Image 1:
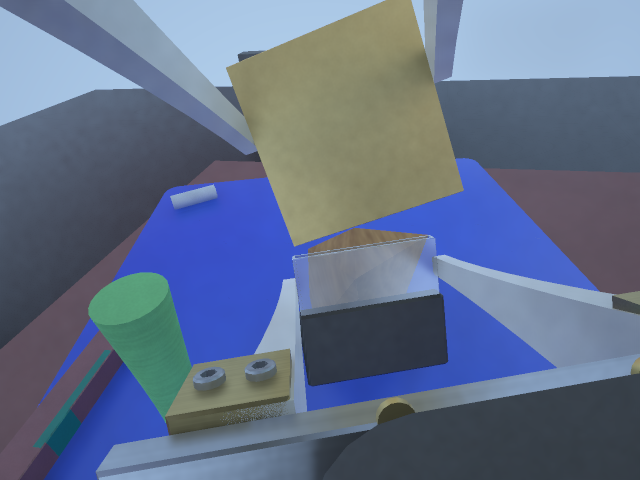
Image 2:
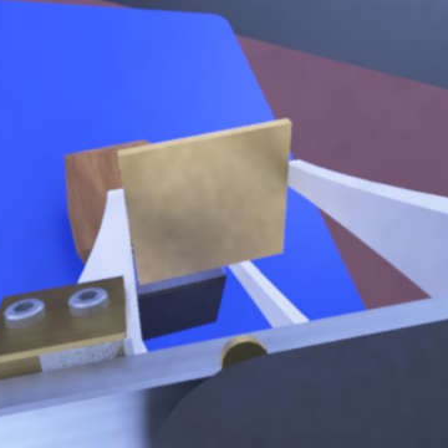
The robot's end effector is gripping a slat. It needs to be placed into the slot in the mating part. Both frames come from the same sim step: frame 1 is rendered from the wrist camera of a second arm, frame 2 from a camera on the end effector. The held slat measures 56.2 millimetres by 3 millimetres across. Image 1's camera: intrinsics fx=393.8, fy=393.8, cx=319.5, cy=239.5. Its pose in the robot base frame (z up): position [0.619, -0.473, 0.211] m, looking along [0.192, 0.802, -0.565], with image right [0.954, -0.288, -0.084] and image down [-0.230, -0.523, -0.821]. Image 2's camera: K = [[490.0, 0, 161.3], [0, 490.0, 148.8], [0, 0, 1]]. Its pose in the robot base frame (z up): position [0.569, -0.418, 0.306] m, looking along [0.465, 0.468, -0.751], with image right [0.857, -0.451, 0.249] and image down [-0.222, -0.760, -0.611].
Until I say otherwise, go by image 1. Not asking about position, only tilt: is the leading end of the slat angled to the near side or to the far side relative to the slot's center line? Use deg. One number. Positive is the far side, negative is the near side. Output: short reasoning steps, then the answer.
If it were straight, the slat would be seen about 80° from end-on
It's seen about 78° from end-on
Its back end leans 80 - 78 = 2° to the near side, so its leading end points to the far side
Answer: 2
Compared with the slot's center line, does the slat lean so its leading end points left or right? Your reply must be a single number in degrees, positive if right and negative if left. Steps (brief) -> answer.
Leading end at (375, 219)
50 mm back along its center line: (323, 61)
If it were straight, that would be at (358, 53)
The difference has a component of 34.9 px left
At about 3.41 px/mm, that's 34.9 / 3.41 = 10.2 mm
Its back end leans asin(10.2 / 50) = 12° that way, so its leading end points right
Answer: 12
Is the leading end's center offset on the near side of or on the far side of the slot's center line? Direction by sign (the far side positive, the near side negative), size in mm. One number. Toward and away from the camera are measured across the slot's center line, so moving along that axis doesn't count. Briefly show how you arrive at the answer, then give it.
Image 1: leading end at (375, 219), slot at (363, 246)
Image 2: leading end at (211, 266), slot at (173, 243)
Let g be the gap along the axis, d the offset away from image 1's camera, and s the offset to the right in image 1
s ≈ 5.7 mm
In image 1 it looks 8.4 mm out along the axis: 0.97 g + 0.24 d = 8.4
In image 2 it looks -6.0 mm out along the axis: 0.76 g + 0.61 d + 0.21 s = -6.0
Solving: g = 16.7 mm, d = -32.7 mm
Answer: -32.7
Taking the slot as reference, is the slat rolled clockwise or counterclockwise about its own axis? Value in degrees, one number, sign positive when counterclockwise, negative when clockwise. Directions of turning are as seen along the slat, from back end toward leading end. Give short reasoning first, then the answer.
Across its leading end, its midline runs from (294, 245) to (462, 190)
Matched to the slot, that would run from (293, 249) to (457, 188)
So it's rolled about 10° clockwise
Answer: -10
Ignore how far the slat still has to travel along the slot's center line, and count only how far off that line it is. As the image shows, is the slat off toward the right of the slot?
Yes
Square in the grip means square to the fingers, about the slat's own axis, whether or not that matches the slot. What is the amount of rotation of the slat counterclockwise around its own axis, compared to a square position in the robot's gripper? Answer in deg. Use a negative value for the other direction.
3
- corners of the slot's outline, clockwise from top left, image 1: (294, 256), (428, 235), (431, 237), (295, 258)
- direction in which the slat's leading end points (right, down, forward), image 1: [0.34, 0.92, 0.21]
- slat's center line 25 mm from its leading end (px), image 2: (209, 216)
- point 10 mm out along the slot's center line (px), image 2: (175, 226)
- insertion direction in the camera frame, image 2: [-0.11, 0.86, 0.49]
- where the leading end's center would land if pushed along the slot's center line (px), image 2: (205, 297)
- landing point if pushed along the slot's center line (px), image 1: (381, 268)
